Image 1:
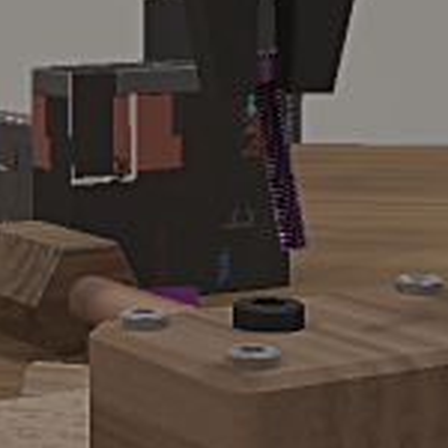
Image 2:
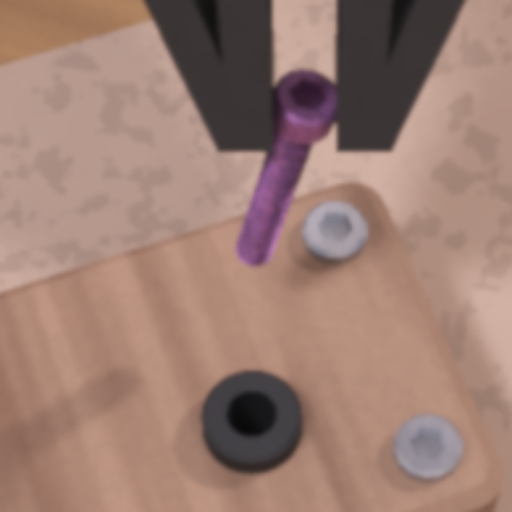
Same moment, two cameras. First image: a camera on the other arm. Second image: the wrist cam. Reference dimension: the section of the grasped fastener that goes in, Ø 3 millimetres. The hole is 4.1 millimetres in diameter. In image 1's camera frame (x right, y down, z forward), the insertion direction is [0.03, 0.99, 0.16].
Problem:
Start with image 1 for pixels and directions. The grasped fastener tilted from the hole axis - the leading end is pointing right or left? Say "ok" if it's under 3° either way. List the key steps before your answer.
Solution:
Leading end at (294, 247)
20 mm back along its center line: (261, 68)
If it were straight, that would be at (297, 63)
The difference has a component of 35.6 px left
At about 9.67 px/mm, that's 35.6 / 9.67 = 3.7 mm
Its top leans asin(3.7 / 20) = 11° that way, so its leading end points right
=> Right
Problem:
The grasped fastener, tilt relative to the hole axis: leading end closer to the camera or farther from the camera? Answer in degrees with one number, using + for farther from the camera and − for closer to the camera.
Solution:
4
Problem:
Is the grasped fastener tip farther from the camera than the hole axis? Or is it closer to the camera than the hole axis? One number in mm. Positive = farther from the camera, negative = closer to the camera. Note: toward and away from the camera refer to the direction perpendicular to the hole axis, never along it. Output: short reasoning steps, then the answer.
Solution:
Image 1: leading end at (294, 247), hole at (268, 302)
Image 2: leading end at (253, 251), hole at (251, 413)
Let g be the gap along the axis, d the offset away from image 1's camera, and s the offset to the right in image 1
s ≈ 2.7 mm
In image 1 it looks 6.0 mm out along the axis: 0.98 g + 0.21 d = 6.0
In image 2 it looks 12.6 mm out along the axis: 0.4 g - 0.86 d + 0.32 s = 12.6
Solving: g = 8.2 mm, d = -9.8 mm
=> -9.8
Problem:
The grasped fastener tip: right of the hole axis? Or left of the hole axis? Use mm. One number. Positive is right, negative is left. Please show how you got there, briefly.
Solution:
Leading end at (294, 247), hole at (268, 302)
Gap along the axis ≈ 8.2 mm
Pushed straight in, it lands at (293, 321)
Its miss has a component of 24.7 px right
Scale that way ≈ 9.17 px/mm
Offset = 24.7 / 9.17 = 2.7 mm
=> 2.7
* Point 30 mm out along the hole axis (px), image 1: (272, 41)
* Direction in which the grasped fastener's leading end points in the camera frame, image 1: [0.22, 0.96, 0.18]
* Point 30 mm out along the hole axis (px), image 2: (239, 227)
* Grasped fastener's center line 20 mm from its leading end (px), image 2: (303, 107)
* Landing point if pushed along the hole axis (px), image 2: (256, 299)
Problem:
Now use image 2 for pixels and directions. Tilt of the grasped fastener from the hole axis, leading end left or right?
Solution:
Left
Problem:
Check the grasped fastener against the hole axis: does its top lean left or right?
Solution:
Right
